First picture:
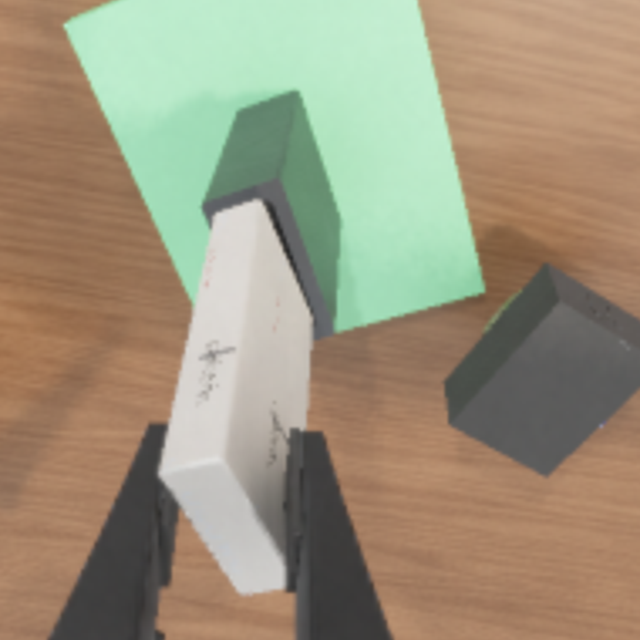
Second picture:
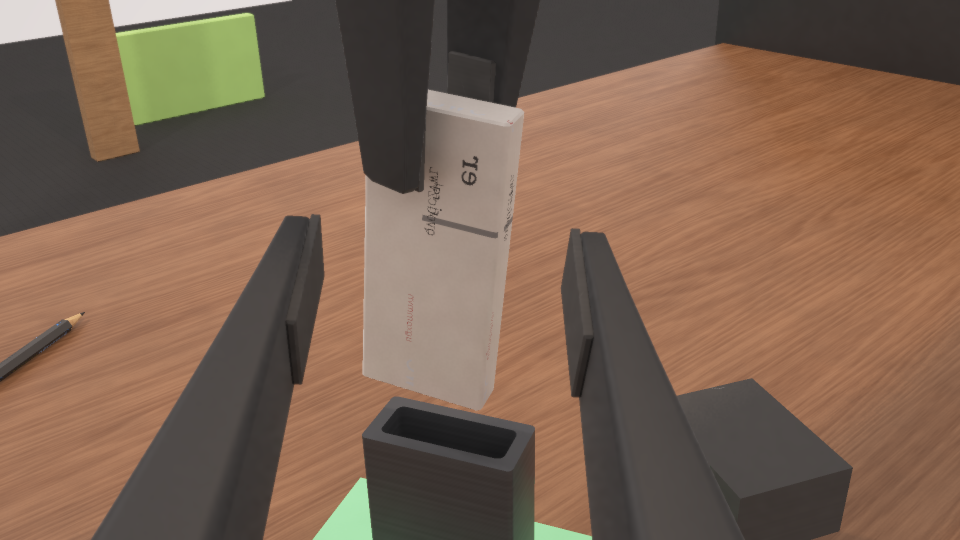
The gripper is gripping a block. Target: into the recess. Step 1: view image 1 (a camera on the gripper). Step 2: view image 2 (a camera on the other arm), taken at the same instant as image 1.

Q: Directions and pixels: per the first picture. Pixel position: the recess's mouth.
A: (270,272)
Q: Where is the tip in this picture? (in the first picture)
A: (265,269)
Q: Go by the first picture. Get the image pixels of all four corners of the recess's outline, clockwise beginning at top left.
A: (219,213), (270,197), (318,326), (271,339)
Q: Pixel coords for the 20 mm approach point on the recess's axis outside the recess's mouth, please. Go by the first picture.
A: (264,307)
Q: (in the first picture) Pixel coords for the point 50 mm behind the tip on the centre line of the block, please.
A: (249,399)
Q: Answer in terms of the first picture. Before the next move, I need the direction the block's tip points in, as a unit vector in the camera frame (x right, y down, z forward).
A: [0.07, -0.72, 0.69]
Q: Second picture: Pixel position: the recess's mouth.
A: (448,431)
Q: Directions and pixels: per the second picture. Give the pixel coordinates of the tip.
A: (427,382)
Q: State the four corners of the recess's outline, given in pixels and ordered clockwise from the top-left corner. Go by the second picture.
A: (399,405), (518,431), (502,460), (378,431)
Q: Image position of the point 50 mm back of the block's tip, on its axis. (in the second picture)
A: (437,235)
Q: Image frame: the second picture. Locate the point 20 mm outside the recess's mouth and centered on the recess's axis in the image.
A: (446,375)
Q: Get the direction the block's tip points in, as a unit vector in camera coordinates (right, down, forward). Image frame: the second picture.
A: [-0.08, 0.86, 0.51]
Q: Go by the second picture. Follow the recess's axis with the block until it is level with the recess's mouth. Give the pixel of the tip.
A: (430,421)
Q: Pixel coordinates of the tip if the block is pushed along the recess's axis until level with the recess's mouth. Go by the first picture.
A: (270,245)
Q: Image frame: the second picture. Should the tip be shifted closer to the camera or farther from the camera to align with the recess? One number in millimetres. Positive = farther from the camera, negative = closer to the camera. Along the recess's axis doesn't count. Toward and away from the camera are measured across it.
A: -5.5
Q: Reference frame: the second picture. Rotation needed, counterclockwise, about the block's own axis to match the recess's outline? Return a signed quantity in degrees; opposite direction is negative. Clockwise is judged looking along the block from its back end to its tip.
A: -0.9
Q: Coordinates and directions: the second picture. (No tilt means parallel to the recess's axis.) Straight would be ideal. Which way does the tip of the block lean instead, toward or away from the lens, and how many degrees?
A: Away from the lens, 4.2°
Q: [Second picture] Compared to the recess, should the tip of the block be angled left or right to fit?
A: Right.
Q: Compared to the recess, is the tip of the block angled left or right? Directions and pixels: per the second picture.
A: Left.
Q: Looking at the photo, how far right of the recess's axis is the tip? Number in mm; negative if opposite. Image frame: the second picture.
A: -5.5
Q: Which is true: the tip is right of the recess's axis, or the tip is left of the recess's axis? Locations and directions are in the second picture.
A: Left
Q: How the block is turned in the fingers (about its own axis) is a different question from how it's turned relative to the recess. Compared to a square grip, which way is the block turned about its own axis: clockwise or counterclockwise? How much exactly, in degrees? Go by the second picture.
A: Counterclockwise, 25.4°
